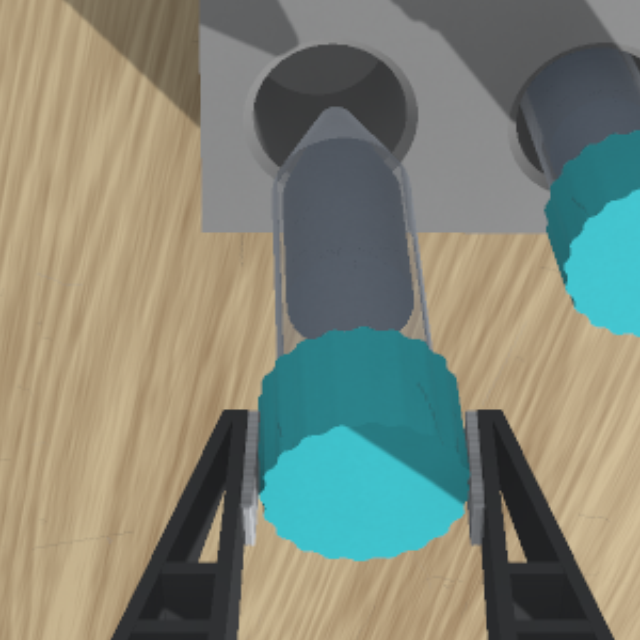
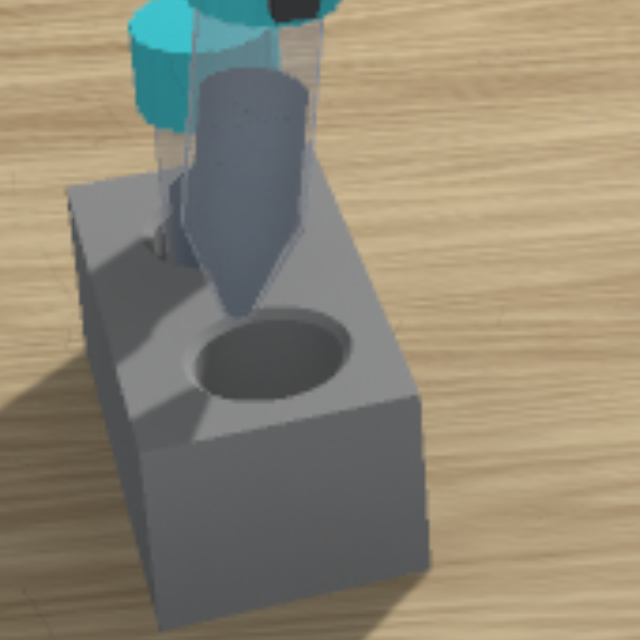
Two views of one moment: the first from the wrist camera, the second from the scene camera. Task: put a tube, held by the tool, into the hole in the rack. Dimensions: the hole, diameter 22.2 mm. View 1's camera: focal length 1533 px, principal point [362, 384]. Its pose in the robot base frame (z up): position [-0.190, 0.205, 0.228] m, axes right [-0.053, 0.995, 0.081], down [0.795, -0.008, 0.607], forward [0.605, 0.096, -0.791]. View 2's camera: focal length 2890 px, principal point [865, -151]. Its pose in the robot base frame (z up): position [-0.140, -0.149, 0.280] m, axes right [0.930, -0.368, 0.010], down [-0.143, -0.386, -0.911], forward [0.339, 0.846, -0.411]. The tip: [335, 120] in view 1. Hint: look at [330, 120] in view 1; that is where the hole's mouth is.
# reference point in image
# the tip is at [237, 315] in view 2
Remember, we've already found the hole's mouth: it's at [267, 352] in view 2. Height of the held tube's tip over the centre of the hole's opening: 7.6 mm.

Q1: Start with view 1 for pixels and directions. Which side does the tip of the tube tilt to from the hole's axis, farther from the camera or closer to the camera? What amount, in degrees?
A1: 8° closer
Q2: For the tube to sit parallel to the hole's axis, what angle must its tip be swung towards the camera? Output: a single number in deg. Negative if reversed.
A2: -8
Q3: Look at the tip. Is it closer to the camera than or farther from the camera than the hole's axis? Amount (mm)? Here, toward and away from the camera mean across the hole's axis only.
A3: 3.9 mm closer
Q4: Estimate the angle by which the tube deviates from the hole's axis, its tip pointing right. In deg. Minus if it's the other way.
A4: 2
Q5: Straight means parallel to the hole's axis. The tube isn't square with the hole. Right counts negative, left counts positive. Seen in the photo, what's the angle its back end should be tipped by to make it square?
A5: -2°
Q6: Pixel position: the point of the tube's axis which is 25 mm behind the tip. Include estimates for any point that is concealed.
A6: [345, 237]
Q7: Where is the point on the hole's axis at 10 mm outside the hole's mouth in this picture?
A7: [335, 154]
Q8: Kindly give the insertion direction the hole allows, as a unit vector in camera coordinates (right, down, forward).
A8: [-0.08, -0.61, 0.79]
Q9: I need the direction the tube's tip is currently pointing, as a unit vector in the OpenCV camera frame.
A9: [-0.06, -0.71, 0.70]
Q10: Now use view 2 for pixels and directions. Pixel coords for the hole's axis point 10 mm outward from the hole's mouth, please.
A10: [262, 296]
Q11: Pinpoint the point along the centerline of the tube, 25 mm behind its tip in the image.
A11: [248, 167]
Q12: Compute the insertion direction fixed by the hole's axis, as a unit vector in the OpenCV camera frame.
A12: [-0.01, 0.91, 0.41]
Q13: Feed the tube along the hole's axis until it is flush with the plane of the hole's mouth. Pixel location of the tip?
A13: [241, 358]
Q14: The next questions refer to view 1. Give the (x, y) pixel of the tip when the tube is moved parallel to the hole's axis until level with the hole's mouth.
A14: [331, 94]
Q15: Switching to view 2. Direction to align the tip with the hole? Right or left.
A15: right
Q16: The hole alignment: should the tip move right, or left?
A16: right
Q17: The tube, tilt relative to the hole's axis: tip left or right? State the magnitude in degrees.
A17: 8° left
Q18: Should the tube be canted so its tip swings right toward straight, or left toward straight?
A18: Right
